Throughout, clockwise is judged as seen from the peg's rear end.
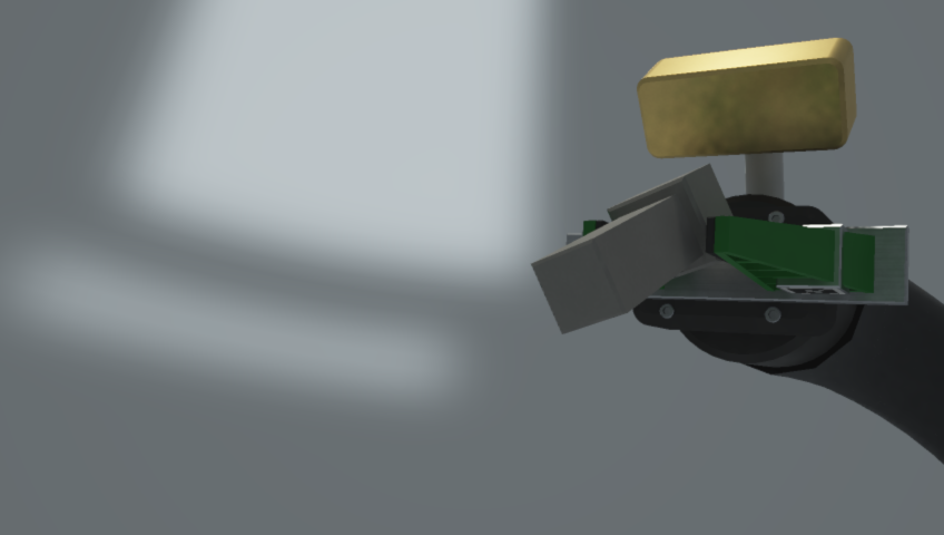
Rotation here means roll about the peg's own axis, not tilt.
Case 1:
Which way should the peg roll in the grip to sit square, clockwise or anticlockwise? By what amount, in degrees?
19° anticlockwise
